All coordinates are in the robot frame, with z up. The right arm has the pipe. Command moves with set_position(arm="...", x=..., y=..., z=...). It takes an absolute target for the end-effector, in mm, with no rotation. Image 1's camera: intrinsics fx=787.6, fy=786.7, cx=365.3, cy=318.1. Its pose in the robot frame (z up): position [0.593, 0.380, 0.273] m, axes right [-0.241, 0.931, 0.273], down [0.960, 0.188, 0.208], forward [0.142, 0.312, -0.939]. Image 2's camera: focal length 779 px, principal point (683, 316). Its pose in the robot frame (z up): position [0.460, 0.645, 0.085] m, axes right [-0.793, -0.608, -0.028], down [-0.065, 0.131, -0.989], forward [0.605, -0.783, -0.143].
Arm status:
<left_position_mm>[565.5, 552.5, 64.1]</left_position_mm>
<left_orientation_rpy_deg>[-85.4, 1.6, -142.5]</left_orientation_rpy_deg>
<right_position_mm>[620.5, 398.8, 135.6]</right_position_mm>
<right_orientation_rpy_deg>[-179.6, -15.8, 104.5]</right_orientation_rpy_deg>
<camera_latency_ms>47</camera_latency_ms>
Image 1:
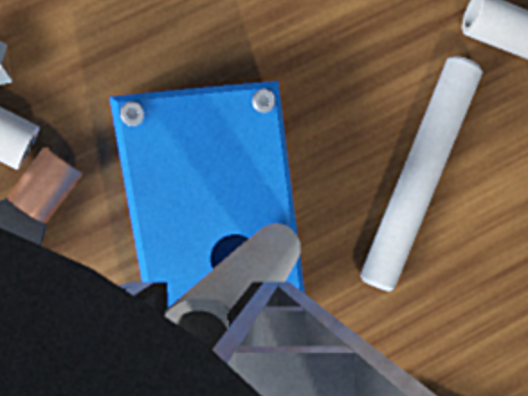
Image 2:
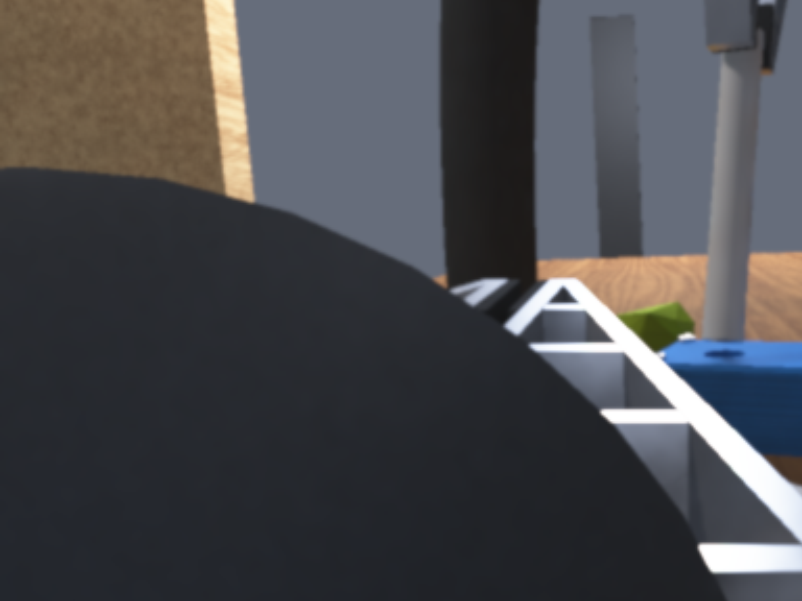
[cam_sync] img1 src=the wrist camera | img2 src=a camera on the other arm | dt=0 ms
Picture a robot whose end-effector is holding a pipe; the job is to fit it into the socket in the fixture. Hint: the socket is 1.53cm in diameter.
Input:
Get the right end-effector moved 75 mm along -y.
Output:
set_position(arm="right", x=620.5, y=323.8, z=135.6)
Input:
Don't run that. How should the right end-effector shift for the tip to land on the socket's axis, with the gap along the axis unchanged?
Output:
set_position(arm="right", x=627.2, y=388.4, z=135.6)
